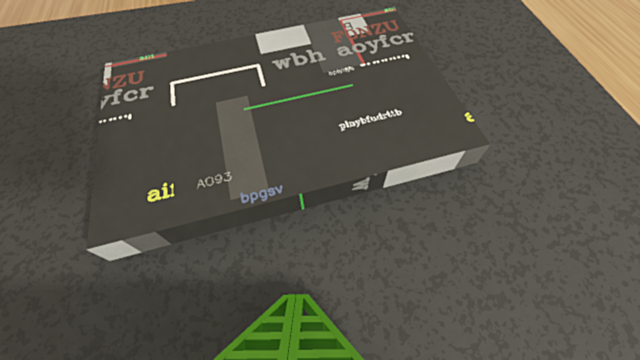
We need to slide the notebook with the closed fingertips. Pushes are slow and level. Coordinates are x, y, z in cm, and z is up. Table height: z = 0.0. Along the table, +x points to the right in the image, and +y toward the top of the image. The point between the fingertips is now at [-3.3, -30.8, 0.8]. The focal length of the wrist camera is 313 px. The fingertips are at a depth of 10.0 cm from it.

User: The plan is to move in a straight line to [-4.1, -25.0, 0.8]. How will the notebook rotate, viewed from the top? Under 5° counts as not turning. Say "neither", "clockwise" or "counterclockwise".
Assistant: neither

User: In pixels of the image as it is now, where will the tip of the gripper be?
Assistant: [281, 152]

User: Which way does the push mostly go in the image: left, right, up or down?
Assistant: up

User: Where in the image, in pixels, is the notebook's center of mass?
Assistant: [278, 109]
